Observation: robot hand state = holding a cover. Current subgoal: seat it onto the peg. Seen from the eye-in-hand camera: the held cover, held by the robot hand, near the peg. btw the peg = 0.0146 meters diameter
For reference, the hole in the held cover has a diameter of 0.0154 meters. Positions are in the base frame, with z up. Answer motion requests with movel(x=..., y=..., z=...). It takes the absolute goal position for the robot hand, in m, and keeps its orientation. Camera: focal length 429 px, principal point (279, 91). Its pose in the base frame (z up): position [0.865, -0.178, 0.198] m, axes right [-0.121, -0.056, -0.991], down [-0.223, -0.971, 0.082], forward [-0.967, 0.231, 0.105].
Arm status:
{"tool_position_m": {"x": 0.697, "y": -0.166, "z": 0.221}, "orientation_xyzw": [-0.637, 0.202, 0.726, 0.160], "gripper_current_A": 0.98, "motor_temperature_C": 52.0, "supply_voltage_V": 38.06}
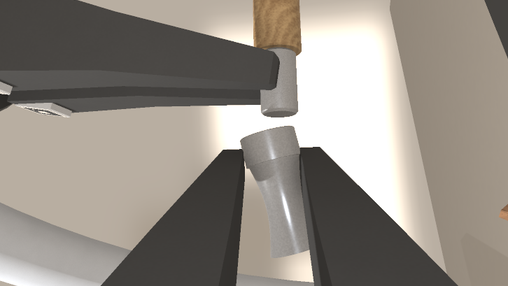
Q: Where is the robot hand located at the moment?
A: {"x": 0.697, "y": -0.166, "z": 0.221}
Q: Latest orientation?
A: [-0.637, 0.202, 0.726, 0.160]
